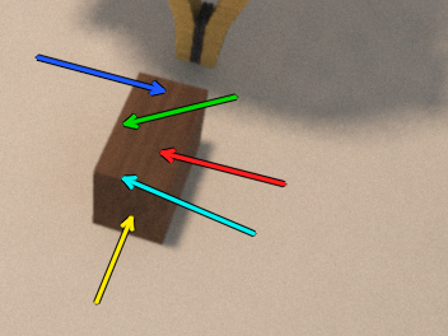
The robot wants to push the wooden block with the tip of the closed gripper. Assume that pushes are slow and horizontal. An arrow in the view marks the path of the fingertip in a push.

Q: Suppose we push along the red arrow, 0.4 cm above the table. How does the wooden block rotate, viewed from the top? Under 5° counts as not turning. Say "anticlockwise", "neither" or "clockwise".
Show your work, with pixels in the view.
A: The push goes from (283, 184) to (162, 152).
In the view, it goes mostly left.
The center of mass is at (150, 156). Projected to the push's height, it's at (148, 174).
The push's line passes above the center of mass.
Pushing left, above the center of mass, turns it counterclockwise.
Answer: anticlockwise
